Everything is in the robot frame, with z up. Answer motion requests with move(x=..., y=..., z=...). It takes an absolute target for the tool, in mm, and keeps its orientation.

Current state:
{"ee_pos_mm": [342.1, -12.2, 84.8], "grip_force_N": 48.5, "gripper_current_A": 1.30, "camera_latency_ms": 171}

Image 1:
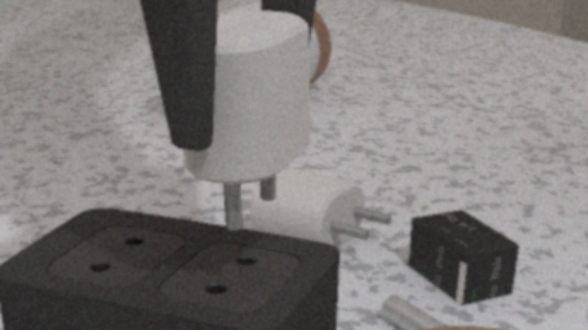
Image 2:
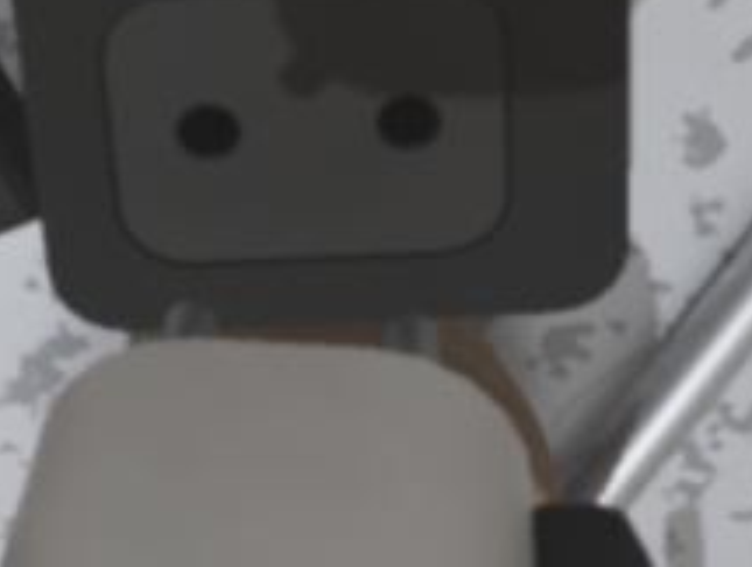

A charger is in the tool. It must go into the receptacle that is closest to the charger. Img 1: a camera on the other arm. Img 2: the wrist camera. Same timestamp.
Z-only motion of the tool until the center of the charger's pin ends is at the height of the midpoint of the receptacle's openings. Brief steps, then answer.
Now at [342.1, -12.2, 84.8]
Move by [0.0, 0.0, -19.4]
x: 342.1 + 0.0 = 342.1
y: -12.2 + 0.0 = -12.2
z: 84.8 - 19.4 = 65.4
=> move(x=342.1, y=-12.2, z=65.4)
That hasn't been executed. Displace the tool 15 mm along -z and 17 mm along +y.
move(x=342.1, y=4.8, z=69.8)
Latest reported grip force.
48.5 N
